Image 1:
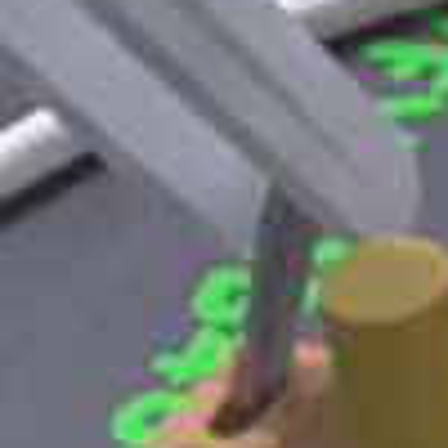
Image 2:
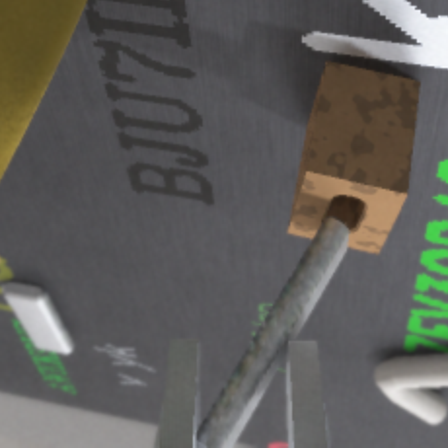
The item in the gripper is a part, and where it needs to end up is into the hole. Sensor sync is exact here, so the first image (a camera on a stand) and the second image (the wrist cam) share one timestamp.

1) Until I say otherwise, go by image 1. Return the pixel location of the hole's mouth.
[247, 402]

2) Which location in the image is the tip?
[259, 377]

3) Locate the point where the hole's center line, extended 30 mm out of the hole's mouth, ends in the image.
[182, 160]

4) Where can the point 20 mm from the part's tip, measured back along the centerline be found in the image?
[289, 229]

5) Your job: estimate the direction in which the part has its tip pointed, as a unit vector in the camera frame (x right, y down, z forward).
[-0.27, 0.68, 0.69]

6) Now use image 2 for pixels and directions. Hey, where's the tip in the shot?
[338, 230]

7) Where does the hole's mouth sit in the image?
[344, 214]

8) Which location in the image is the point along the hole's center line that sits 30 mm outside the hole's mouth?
[310, 436]

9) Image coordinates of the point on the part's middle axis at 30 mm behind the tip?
[225, 422]

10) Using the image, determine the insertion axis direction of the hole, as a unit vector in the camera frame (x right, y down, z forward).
[0.22, -0.77, 0.60]

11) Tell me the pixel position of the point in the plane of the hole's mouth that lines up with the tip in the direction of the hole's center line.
[339, 222]

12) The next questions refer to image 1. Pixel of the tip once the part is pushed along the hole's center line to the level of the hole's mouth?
[262, 387]

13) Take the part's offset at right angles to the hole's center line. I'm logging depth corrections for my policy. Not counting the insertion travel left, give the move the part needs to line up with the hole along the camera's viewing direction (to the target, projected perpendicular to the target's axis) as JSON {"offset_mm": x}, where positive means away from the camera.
{"offset_mm": -1.8}

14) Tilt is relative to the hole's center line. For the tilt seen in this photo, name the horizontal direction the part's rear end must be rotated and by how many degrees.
Left, 19°

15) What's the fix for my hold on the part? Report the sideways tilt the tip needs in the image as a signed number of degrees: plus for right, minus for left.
19°

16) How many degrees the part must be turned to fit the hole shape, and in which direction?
6° clockwise

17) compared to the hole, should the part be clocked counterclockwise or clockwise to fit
clockwise

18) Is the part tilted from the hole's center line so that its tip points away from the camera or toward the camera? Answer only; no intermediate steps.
away

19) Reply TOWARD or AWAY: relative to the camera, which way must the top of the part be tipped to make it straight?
AWAY

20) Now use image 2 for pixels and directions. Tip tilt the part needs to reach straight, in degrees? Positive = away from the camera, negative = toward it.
+4°
